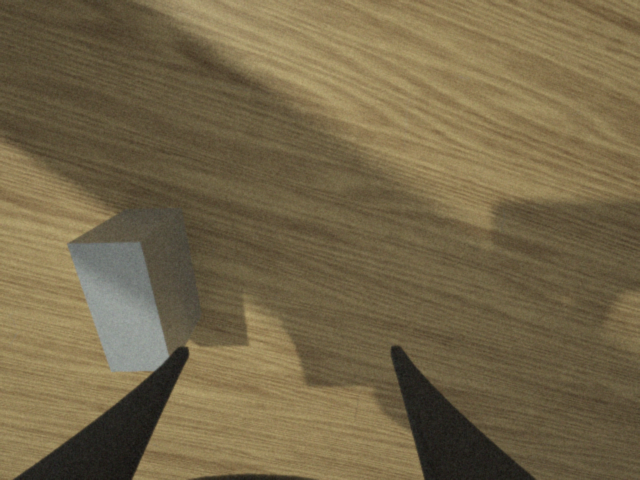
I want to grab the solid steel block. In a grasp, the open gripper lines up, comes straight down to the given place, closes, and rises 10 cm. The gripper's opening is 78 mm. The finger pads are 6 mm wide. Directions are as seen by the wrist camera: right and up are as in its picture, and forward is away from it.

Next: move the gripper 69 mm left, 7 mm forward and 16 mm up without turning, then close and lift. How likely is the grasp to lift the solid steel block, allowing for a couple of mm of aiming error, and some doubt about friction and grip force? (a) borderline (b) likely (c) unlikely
a
